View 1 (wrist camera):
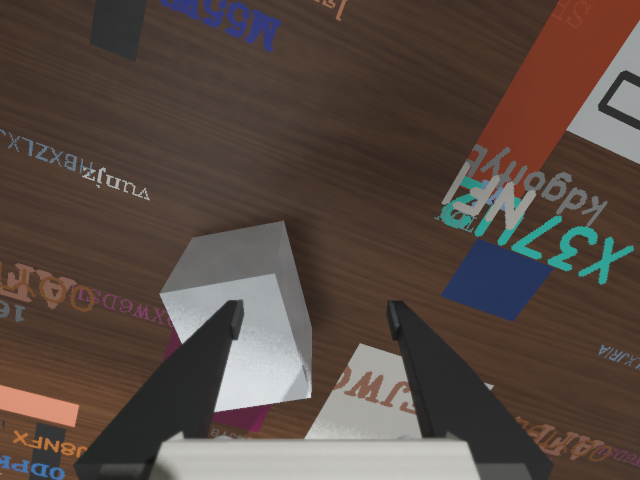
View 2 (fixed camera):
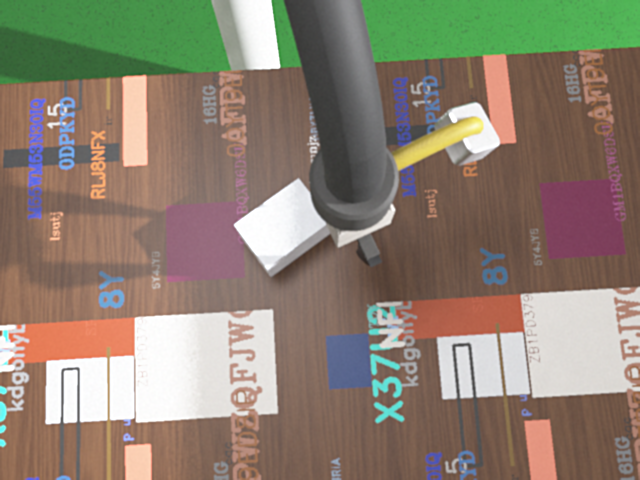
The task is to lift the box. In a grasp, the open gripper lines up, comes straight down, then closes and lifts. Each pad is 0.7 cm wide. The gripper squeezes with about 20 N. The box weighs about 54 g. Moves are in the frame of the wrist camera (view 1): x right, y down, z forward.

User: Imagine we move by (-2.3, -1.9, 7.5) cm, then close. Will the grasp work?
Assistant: No.

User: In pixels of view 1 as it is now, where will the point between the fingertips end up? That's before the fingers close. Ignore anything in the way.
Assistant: (272, 248)
